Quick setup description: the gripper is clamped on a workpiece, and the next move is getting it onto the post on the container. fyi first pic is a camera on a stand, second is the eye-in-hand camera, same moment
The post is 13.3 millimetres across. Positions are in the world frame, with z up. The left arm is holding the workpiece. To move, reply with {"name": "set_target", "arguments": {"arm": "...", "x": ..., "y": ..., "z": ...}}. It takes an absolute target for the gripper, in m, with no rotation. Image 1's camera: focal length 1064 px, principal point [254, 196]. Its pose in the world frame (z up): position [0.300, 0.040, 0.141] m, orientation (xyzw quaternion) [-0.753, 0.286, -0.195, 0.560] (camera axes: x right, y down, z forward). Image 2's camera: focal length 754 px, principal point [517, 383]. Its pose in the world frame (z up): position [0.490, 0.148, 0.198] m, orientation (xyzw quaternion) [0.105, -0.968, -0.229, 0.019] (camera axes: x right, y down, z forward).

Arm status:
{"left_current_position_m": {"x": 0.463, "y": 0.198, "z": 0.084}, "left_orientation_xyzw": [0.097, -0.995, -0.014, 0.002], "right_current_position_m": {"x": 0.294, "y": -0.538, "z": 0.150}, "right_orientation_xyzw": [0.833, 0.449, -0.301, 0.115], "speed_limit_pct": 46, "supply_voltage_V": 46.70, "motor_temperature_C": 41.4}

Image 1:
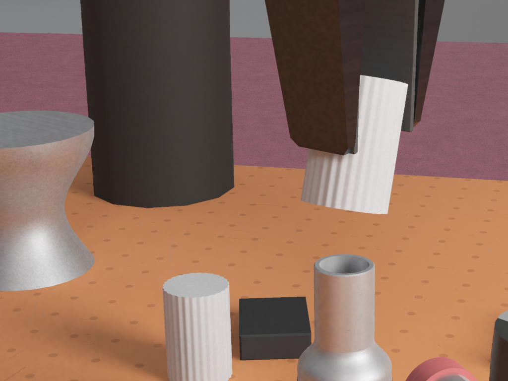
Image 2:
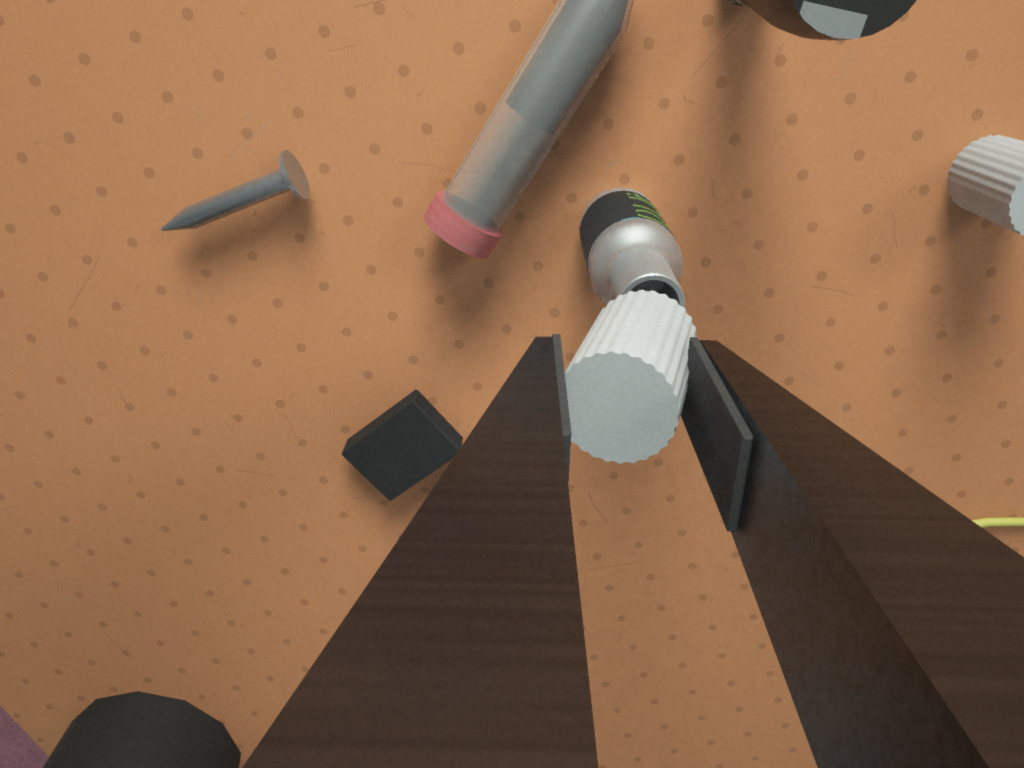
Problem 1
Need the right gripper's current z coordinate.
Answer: 0.150
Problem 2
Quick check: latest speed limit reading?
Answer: 46%
